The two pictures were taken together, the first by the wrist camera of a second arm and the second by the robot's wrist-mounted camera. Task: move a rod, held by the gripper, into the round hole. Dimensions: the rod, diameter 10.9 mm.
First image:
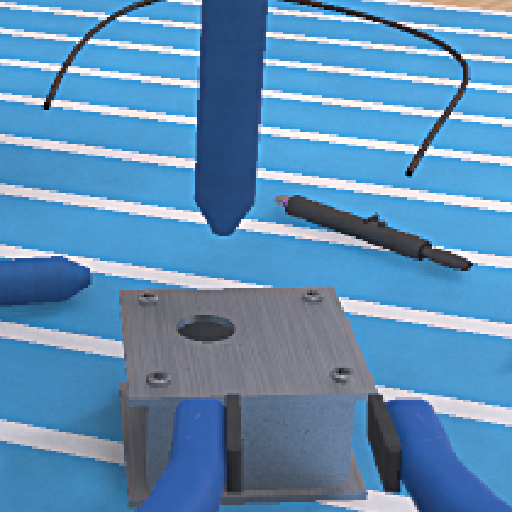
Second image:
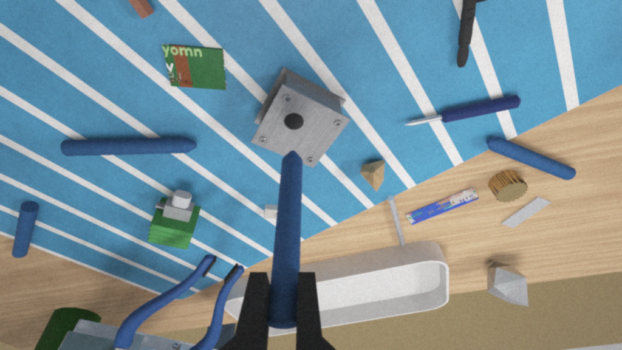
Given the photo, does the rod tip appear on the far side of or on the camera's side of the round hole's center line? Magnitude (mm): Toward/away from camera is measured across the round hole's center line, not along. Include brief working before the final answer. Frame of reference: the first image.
The first image: tip at [223, 231], round hole at [206, 328]
The second image: tip at [292, 153], round hole at [293, 121]
Let g be the gap along the axis, d the offset away from the first image's camera, and s the offset to the right in the first image
s ≈ 2.5 mm
In the first image it looks 17.6 mm out along the axis: 0.88 g + 0.47 d = 17.6
In the second image it looks 16.6 mm out along the axis: 0.54 g - 0.68 d + 0.49 s = 16.6
Solving: g = 22.5 mm, d = -4.7 mm
Final answer: 4.7 mm to the camera's side

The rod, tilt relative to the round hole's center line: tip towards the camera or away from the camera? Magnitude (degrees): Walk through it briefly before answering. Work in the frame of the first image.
Tip at [223, 231]
30 mm back along its center line: [231, 74]
If it were straight, that would be at [229, 69]
The difference has a component of 4.6 px towards the camera
At about 1.72 px/mm, that's 4.6 / 1.72 = 2.7 mm
Its back end leans asin(2.7 / 30) = 5° that way, so its tip points away from the camera
Final answer: 5° away
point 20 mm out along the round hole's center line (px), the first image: [209, 232]
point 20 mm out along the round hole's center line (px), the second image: [294, 142]
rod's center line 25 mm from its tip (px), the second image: [290, 188]
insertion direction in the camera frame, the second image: [-0.04, -0.68, 0.73]
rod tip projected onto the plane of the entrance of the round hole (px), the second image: [292, 129]
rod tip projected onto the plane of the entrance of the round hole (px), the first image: [218, 340]

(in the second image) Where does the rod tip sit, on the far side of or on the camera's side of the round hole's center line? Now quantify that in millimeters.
5.2 mm to the far side
